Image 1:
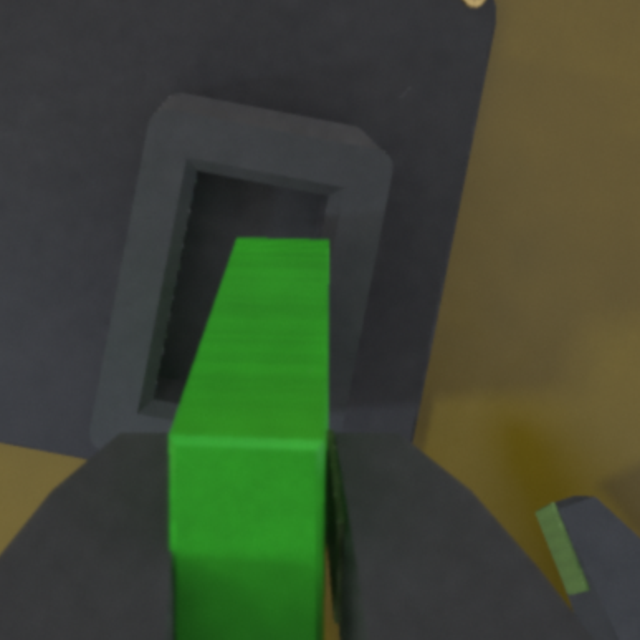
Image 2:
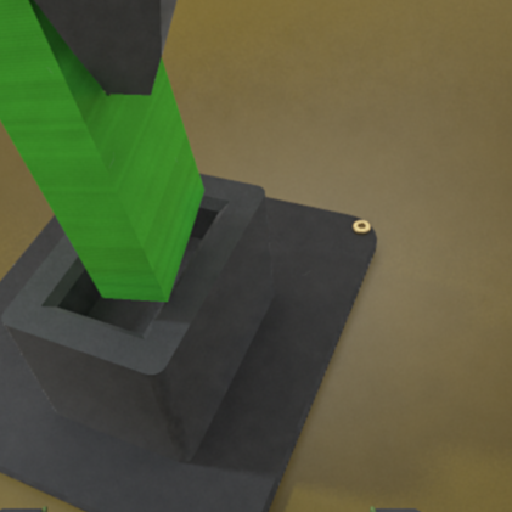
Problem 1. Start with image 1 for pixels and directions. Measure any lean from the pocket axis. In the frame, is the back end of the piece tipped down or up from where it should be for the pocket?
down

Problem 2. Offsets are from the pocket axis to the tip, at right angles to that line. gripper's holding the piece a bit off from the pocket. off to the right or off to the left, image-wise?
to the right

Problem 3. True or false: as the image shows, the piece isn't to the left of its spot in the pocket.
True

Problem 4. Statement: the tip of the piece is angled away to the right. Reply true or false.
true

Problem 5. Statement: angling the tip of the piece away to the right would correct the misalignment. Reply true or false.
false

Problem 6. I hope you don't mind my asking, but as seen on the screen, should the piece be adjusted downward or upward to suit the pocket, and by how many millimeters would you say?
Upward, 3.2 mm

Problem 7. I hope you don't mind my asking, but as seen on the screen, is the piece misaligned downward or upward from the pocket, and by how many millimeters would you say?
Downward, 3.2 mm

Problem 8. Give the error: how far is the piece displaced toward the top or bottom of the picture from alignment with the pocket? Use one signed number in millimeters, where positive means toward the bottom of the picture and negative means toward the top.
+3.2 mm

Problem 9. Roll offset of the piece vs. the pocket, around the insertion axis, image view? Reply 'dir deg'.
ccw 11

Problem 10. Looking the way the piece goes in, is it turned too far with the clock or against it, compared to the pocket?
Against it

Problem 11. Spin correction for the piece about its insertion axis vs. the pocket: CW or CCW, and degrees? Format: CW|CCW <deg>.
CW 11
